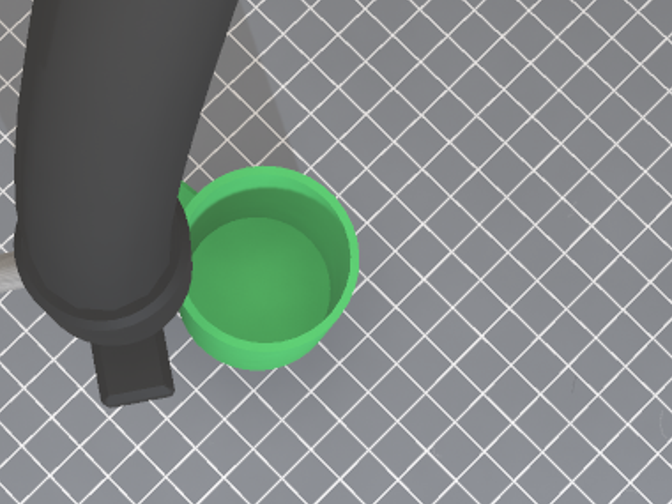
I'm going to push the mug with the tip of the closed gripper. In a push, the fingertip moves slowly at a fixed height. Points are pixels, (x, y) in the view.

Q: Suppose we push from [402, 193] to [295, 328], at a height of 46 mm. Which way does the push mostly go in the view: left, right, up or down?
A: down

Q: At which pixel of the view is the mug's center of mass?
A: [248, 268]

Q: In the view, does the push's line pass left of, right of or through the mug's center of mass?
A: Right of it

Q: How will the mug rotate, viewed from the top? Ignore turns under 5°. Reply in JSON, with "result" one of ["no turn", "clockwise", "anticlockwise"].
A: {"result": "clockwise"}
